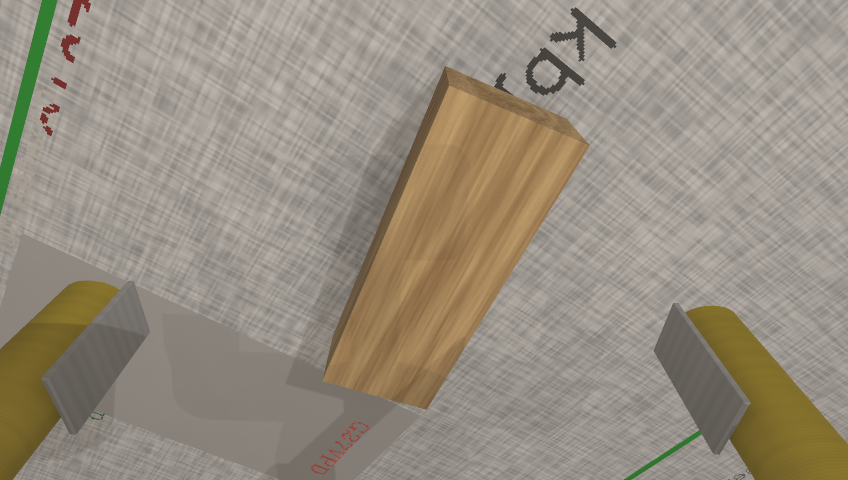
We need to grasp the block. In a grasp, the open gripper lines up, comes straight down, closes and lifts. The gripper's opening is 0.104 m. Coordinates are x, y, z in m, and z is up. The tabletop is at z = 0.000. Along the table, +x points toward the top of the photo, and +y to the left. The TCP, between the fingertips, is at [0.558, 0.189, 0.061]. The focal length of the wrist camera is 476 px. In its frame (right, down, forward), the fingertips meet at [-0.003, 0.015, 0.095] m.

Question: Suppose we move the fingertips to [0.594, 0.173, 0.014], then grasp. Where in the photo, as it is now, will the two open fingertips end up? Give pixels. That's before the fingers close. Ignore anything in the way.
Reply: [262, 64] and [685, 87]

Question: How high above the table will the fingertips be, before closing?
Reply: 0.014 m

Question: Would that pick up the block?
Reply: No.

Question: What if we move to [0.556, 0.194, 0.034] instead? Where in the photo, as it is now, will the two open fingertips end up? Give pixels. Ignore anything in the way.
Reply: [180, 240] and [595, 258]

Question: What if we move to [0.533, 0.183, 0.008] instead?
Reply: [269, 261] and [591, 274]

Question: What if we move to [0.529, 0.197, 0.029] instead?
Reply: [202, 313] and [561, 327]

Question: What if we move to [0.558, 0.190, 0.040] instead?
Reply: [183, 249] and [620, 268]
